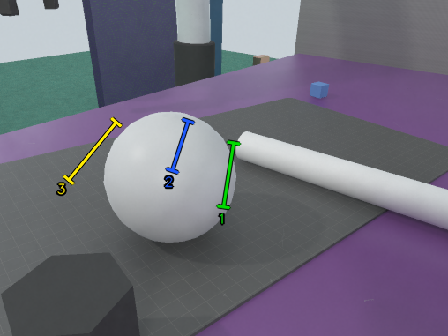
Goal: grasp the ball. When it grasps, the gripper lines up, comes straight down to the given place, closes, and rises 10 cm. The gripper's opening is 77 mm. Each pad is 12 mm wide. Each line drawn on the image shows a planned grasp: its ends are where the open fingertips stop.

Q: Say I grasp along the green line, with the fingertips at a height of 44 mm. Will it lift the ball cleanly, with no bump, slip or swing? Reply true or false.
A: false
